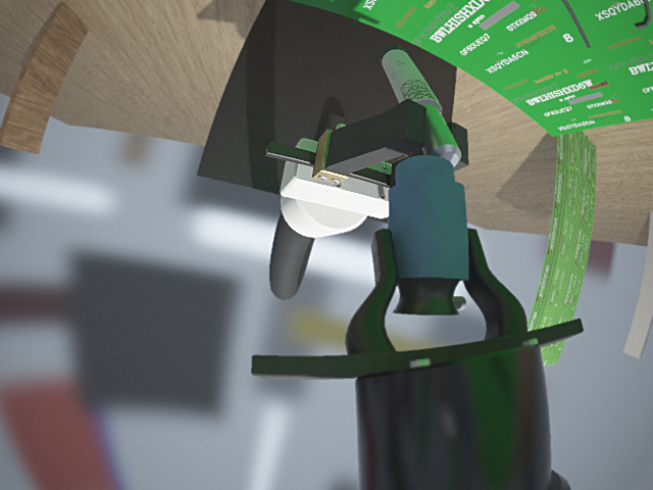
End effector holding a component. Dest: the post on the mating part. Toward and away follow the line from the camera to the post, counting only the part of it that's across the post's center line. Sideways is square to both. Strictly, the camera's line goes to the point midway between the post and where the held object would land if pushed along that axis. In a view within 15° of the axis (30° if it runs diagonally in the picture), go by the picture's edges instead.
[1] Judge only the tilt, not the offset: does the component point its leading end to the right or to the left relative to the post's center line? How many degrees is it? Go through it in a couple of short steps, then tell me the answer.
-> Leading end at [424, 169]
50 mm back along its center line: [426, 294]
If it were straight, that would be at [456, 284]
The difference has a component of 35.5 px to the left
At about 2.85 px/mm, that's 35.5 / 2.85 = 12.5 mm
Its rear end leans asin(12.5 / 50) = 14° that way, so its leading end points to the right
Final answer: right, 14°

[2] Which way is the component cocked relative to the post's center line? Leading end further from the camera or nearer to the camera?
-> nearer
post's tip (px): [445, 161]
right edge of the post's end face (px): [458, 157]
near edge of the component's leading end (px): [416, 155]
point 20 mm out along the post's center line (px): [459, 197]
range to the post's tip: 12.4 cm
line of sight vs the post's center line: 48°
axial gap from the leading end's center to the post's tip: 4.8 mm
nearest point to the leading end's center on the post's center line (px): [449, 169]
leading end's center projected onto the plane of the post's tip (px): [421, 161]
